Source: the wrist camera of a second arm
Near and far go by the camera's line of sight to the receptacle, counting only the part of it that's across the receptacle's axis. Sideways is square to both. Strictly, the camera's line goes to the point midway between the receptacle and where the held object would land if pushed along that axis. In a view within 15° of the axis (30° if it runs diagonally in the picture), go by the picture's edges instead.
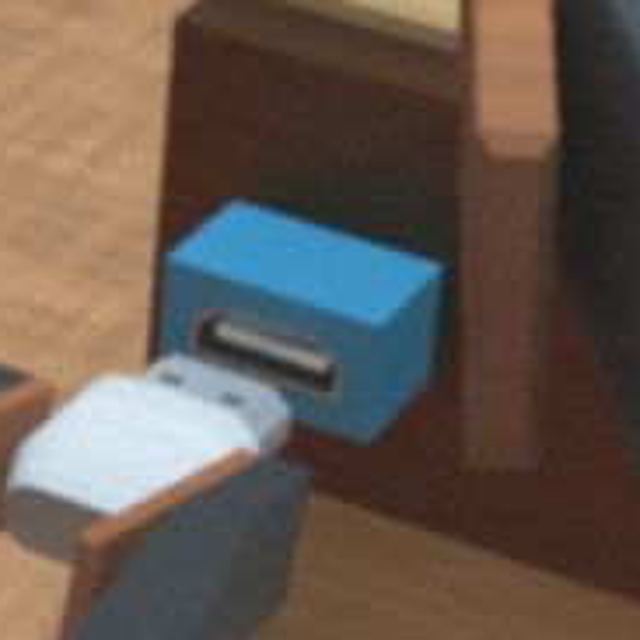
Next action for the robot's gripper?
It's lined up and straight, so slide it straight in.
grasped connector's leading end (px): (222, 390)
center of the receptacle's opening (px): (266, 350)
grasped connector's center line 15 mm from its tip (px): (140, 466)
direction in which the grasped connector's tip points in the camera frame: [0.40, -0.34, 0.85]
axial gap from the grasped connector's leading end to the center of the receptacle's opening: 9 mm
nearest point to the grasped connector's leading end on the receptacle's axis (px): (222, 390)
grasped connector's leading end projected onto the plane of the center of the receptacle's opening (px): (266, 350)
